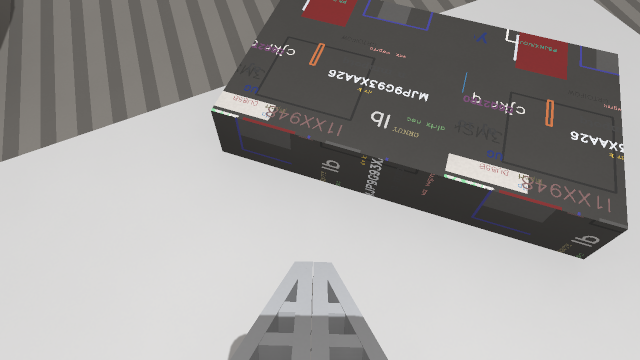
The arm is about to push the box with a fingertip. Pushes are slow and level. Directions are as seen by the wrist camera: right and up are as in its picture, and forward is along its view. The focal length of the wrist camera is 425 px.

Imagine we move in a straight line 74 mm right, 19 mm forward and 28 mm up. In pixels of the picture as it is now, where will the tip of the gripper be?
(553, 171)

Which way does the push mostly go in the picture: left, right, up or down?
right

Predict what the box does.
It slides, and turns counterclockwise by about 15° (seen from above).

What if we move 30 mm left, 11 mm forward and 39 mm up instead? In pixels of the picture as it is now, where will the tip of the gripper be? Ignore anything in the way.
(208, 132)

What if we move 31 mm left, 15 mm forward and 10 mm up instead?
(209, 231)
